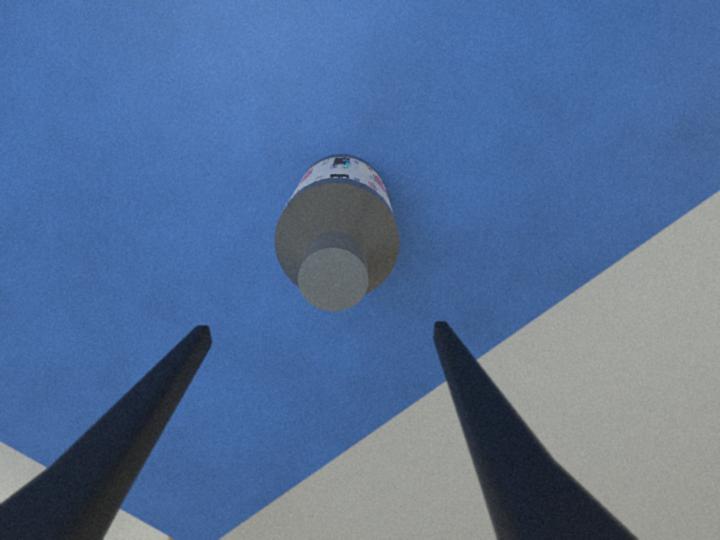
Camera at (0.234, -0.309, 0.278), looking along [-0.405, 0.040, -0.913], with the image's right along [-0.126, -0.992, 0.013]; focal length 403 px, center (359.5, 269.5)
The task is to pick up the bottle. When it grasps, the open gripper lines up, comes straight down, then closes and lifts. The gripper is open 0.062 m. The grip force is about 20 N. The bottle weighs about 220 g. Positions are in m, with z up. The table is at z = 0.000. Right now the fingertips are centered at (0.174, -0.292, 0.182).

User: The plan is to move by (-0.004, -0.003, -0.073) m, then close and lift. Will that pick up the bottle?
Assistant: Yes.

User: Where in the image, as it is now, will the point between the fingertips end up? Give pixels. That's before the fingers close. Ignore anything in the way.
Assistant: (342, 251)

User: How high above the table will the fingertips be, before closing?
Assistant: 0.110 m

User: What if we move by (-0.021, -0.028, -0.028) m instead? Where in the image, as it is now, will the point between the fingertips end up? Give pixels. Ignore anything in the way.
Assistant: (414, 329)

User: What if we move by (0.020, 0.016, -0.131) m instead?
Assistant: (305, 177)
